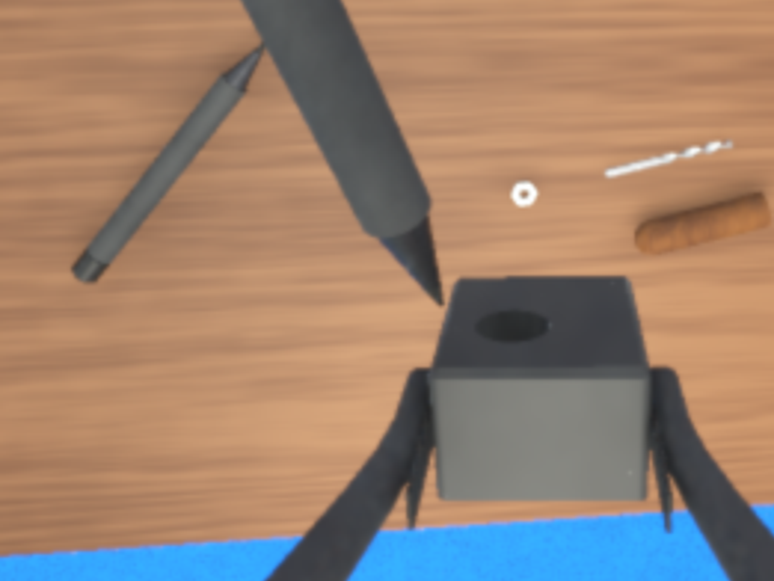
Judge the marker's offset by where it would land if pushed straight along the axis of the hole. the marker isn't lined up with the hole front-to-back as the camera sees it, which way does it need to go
forward, toward the camera

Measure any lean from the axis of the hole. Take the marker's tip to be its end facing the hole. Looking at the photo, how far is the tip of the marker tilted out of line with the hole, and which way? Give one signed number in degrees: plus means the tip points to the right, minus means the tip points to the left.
16°

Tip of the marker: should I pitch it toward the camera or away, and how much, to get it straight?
Toward, 20°

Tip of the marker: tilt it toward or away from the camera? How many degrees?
Toward, 20°

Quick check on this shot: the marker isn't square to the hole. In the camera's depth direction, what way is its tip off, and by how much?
Away from the camera, 20°

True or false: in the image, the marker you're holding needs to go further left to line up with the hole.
False

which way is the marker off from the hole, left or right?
left

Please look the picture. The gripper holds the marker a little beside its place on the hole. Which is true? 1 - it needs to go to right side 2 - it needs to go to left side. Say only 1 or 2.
1
